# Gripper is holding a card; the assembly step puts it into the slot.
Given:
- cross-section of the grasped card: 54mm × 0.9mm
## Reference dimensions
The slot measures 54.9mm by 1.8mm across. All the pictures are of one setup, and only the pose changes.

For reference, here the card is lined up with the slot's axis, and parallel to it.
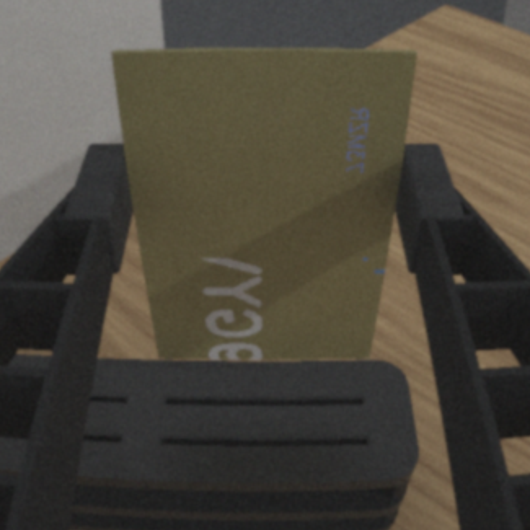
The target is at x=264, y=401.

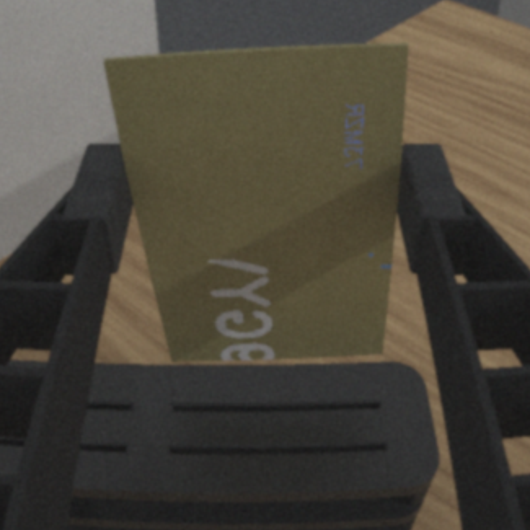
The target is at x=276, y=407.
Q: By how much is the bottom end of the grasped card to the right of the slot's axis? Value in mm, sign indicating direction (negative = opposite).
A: -0.2
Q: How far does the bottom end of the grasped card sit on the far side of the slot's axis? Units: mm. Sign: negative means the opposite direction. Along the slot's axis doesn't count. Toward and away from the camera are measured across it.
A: 6.2
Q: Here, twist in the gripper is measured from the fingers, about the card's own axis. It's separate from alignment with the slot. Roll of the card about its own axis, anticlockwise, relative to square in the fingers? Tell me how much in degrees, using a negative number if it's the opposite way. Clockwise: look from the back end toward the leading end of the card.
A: 0
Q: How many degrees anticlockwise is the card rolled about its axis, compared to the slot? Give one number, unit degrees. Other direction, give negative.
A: -1
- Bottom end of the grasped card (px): x=276, y=358
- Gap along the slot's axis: 13.4 mm

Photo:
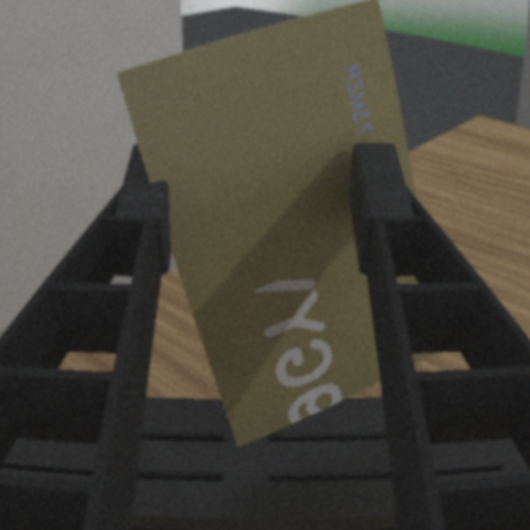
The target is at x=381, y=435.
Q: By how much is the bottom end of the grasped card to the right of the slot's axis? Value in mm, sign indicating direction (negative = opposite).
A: -10.1
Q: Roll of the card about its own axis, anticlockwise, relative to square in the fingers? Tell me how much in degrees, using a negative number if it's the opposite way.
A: 22
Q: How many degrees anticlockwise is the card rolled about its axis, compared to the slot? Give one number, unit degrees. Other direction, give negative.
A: 22
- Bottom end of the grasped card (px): x=343, y=398
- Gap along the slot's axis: 12.2 mm

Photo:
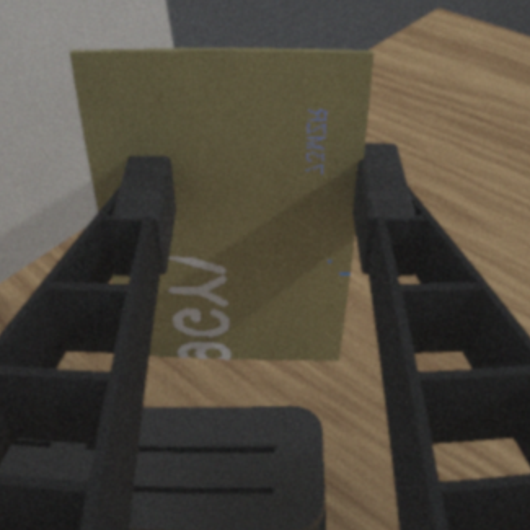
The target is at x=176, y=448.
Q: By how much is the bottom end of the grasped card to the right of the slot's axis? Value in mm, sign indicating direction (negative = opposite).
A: 21.3
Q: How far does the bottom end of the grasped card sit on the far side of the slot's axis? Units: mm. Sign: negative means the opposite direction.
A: 3.3
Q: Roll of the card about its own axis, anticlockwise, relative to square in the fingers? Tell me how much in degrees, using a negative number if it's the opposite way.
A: -1
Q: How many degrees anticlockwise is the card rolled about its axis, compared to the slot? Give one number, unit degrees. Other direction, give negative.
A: 0
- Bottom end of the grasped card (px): x=233, y=358
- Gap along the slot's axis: 29.3 mm

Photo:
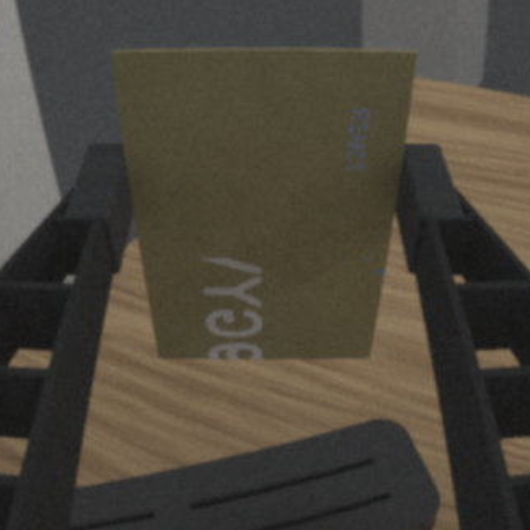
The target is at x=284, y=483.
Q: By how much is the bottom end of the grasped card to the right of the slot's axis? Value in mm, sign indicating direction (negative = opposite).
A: -2.6
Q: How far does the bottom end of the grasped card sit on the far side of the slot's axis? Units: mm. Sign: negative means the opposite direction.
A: 11.1
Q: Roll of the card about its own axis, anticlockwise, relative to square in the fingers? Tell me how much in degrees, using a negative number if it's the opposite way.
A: 0
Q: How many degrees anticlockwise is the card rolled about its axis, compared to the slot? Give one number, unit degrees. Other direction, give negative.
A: -15
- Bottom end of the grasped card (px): x=264, y=358
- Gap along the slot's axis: 43.0 mm

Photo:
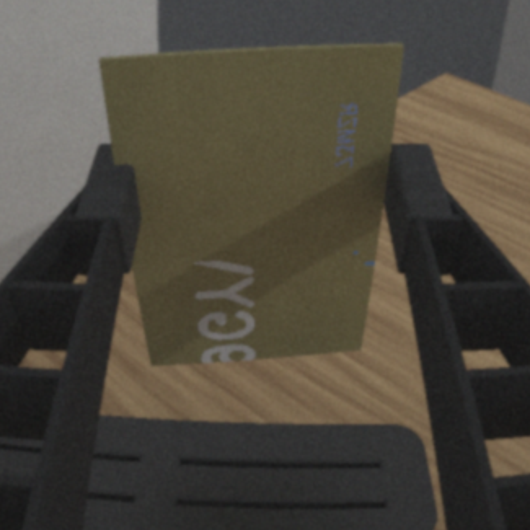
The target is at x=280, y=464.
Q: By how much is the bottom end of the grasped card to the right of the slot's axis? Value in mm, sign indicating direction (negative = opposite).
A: -8.6
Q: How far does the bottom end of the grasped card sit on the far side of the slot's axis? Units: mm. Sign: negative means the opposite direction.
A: 12.2
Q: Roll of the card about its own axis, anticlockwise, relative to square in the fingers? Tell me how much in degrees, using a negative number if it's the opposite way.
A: 6
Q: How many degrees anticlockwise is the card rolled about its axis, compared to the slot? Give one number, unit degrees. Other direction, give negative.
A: 6
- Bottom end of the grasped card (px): x=256, y=358
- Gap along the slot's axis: 29.0 mm

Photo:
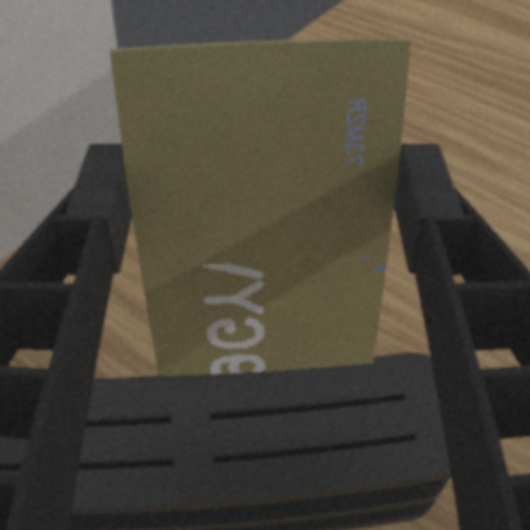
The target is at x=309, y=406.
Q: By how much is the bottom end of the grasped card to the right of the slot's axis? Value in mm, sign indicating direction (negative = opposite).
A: -12.0
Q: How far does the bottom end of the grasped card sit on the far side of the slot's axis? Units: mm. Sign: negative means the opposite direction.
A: -2.4
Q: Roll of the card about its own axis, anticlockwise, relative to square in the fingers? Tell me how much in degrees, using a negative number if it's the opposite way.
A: 4
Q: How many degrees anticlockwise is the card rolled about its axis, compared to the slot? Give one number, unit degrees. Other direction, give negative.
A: -2
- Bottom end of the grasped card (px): x=266, y=370
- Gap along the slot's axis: 22.1 mm

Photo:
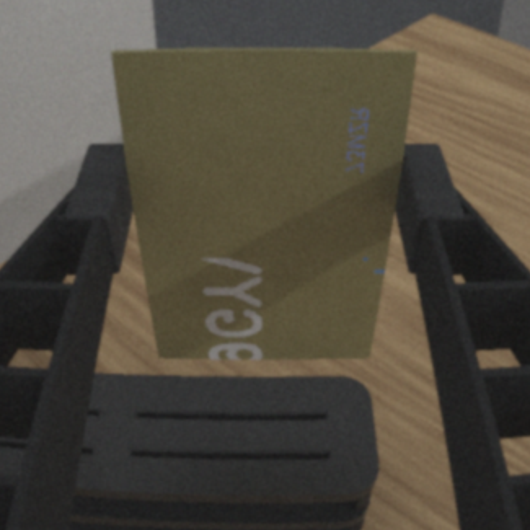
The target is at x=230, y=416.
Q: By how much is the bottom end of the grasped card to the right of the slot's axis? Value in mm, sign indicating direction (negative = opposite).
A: 9.6
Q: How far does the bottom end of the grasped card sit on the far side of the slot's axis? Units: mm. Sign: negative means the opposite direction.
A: -0.9
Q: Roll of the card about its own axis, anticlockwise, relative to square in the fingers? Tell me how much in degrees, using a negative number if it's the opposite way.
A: 0
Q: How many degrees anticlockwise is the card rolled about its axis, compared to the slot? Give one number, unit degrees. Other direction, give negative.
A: 0
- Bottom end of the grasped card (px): x=264, y=358
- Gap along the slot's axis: 28.0 mm
